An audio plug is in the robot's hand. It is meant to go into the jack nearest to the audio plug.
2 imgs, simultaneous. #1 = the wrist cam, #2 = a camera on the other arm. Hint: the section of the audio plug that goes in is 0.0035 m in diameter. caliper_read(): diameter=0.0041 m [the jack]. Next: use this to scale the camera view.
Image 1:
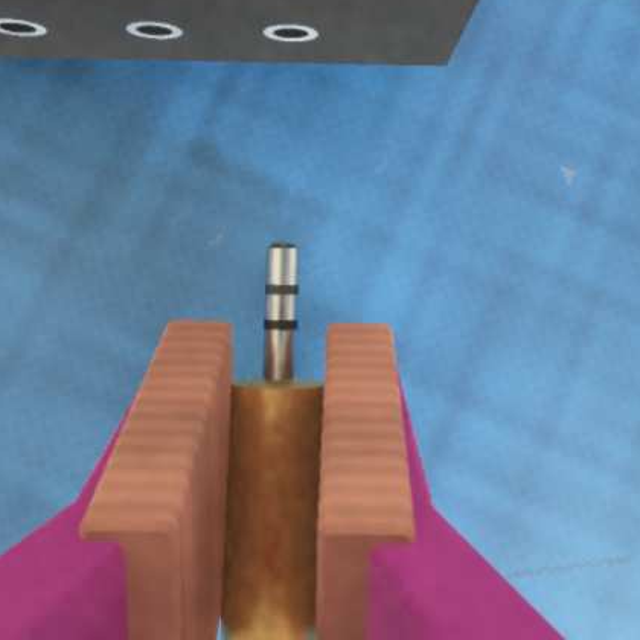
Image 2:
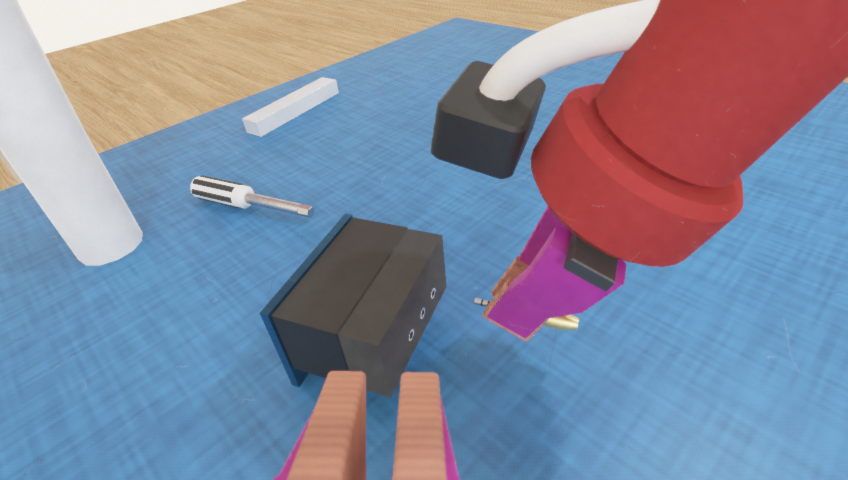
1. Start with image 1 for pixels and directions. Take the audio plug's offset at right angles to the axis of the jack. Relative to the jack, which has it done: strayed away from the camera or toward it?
toward
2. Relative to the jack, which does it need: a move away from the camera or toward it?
away
